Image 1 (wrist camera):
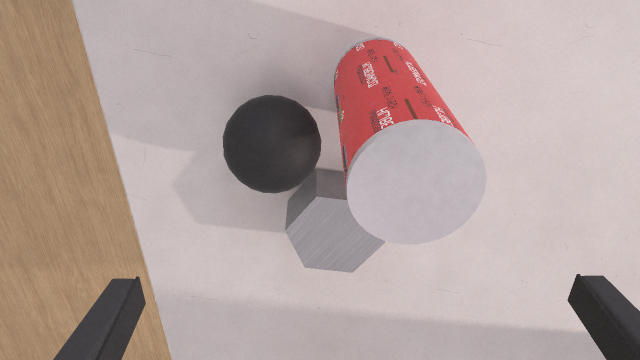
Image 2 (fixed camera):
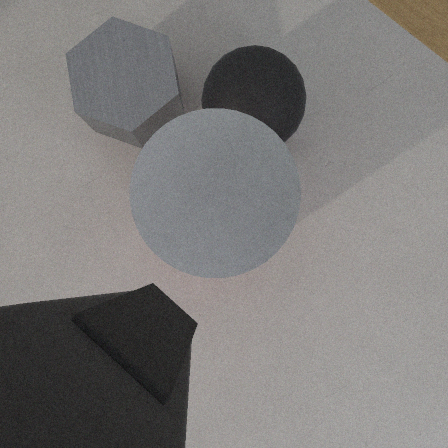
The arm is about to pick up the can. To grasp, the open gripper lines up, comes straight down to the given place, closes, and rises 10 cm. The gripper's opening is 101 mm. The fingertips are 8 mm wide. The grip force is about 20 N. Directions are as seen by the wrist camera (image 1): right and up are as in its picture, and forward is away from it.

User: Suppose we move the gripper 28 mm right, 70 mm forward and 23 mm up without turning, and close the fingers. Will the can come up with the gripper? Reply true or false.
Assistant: true
